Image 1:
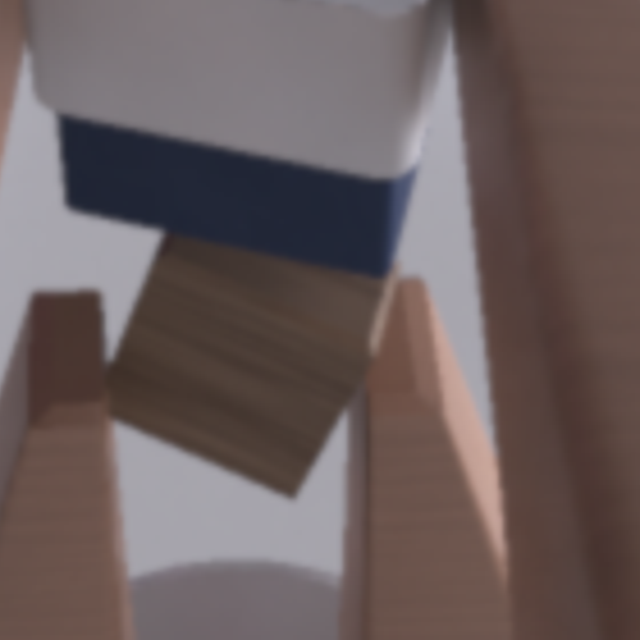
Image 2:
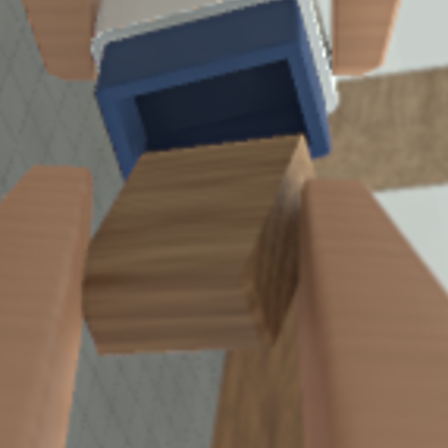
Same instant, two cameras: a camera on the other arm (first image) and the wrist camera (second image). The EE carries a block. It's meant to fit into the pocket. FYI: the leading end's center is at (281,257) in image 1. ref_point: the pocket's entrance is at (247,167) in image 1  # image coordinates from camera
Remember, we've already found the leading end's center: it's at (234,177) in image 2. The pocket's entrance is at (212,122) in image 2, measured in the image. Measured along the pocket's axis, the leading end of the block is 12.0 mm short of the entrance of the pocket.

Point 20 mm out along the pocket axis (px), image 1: (250,323)
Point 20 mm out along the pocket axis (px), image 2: (210,208)

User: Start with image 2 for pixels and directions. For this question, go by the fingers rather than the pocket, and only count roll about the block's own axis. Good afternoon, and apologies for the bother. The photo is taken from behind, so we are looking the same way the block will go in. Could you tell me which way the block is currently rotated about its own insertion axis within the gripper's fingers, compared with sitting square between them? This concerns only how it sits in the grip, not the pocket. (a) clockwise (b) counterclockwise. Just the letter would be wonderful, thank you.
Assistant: b

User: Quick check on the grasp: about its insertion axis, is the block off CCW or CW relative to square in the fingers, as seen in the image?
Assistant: CCW
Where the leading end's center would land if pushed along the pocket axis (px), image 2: (234,128)

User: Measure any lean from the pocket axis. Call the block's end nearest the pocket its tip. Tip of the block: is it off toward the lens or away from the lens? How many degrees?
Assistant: Toward the lens, 4.5°

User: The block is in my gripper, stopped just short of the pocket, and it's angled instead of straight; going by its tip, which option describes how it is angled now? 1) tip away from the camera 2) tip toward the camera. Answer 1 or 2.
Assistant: 2

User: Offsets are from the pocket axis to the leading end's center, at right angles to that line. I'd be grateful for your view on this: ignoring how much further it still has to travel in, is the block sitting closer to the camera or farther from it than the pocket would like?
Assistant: farther

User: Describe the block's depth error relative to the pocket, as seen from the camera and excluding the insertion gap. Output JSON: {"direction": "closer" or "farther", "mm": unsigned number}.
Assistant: {"direction": "farther", "mm": 0.7}
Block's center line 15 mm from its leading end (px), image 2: (197,254)

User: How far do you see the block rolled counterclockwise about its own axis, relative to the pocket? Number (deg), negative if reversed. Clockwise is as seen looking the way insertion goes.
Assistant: 1.7
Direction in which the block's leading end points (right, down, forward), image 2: [0.37, -0.49, 0.79]
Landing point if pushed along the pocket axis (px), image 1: (280,160)
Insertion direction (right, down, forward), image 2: [0.11, -0.44, 0.89]
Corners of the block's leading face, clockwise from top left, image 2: (153,155), (298,138), (318,200), (175,214)
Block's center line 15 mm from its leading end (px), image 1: (235,352)

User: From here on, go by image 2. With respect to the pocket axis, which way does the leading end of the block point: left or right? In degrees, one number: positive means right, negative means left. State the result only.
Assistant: 15.3

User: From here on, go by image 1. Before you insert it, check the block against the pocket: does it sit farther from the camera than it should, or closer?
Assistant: Farther

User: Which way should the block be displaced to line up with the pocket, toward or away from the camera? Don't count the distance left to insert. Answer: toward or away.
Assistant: toward
